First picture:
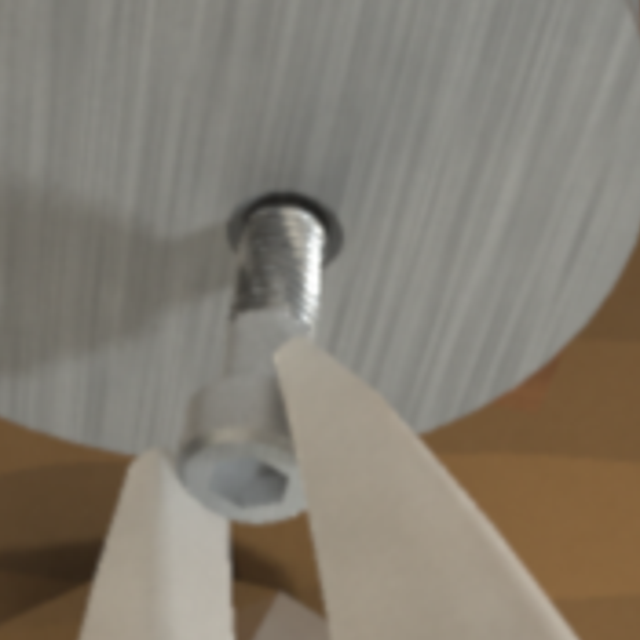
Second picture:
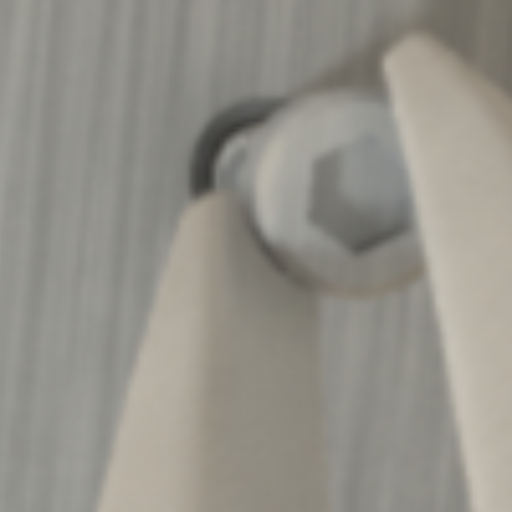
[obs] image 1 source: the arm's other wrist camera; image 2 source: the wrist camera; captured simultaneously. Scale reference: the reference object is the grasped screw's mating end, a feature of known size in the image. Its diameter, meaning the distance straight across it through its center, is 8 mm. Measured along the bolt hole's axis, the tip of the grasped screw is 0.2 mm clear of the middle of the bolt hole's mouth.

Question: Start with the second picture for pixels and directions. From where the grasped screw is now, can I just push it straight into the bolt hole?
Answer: Yes. It's lined up and straight, so slide it straight in.
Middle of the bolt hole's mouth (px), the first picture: (284,234)
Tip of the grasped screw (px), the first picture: (284,235)
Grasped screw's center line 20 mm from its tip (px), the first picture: (262,390)
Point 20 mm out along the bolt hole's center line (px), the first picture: (262,390)
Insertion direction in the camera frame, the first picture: [0.15, -0.73, 0.67]
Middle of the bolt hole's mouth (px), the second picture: (266,175)
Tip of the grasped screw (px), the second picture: (268,176)
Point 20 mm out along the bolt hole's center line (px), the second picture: (324,185)
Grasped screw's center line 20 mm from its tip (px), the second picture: (325,187)
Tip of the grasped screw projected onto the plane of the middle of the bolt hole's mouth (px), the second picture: (267,176)
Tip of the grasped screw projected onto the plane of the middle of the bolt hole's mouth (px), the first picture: (284,234)
